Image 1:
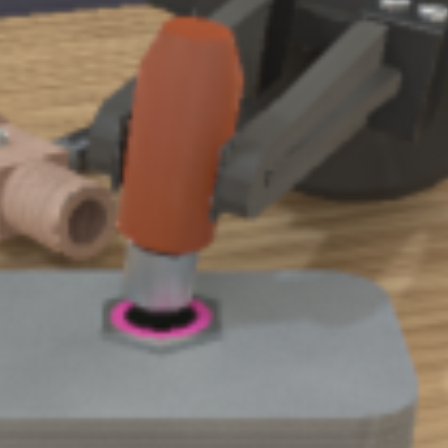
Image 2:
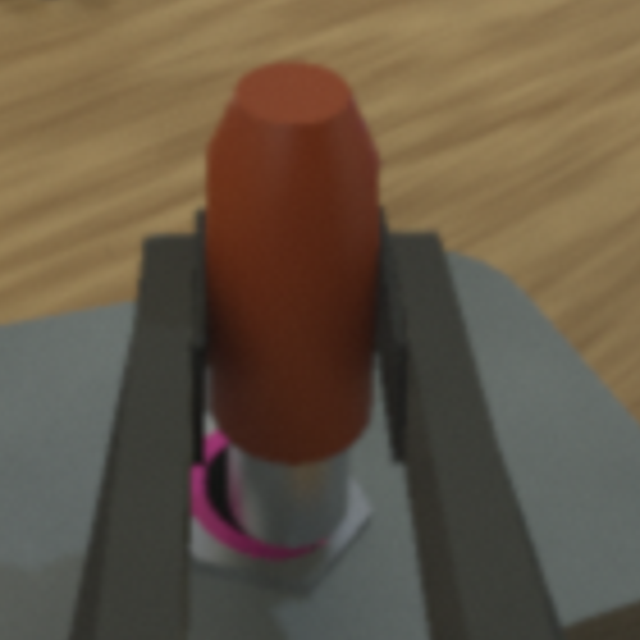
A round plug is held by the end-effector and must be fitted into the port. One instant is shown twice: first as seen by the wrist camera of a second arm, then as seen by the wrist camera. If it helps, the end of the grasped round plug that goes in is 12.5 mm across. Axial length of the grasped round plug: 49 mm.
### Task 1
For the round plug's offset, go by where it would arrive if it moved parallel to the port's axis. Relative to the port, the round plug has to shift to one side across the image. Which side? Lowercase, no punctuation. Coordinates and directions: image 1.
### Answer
right
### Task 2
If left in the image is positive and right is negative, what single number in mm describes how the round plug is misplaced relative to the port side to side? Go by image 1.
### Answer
+1.1 mm
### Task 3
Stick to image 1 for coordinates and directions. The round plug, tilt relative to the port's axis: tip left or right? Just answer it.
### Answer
Left
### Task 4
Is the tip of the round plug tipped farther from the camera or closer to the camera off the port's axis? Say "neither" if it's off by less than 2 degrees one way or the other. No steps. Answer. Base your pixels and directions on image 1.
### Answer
Farther
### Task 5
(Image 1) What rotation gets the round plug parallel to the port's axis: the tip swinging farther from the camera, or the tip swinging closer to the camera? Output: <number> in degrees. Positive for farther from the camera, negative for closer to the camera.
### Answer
-3
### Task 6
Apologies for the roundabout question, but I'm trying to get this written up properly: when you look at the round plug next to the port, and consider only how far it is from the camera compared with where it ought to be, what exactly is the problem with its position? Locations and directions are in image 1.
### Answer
It's too far from the camera
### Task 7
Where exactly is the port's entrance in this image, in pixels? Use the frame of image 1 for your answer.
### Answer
(161, 315)
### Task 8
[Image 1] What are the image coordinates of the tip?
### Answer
(154, 301)
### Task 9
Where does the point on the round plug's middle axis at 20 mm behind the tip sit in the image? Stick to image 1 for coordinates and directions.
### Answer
(171, 197)
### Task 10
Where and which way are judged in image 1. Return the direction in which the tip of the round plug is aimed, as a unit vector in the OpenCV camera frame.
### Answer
[-0.12, 0.83, 0.55]
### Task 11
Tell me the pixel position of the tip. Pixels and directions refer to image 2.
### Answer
(289, 509)
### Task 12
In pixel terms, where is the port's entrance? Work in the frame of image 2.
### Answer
(262, 487)
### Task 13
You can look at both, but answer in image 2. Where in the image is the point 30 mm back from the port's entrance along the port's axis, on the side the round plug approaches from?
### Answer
(308, 247)
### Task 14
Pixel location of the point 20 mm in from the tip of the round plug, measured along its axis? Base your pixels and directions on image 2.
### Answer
(290, 348)
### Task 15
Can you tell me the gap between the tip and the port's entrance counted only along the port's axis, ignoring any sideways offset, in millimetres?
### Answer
0.8
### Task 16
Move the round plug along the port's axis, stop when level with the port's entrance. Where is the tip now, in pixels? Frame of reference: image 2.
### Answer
(288, 515)
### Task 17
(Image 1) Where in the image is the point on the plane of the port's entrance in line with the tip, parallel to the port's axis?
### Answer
(154, 305)
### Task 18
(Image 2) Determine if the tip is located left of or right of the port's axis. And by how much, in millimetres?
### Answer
3.2 mm right
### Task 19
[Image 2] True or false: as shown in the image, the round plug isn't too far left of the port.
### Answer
True
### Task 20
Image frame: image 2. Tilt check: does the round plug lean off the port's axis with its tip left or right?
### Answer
Right
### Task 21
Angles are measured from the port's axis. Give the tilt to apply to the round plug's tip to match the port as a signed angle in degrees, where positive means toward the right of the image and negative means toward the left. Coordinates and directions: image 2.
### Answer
-9°
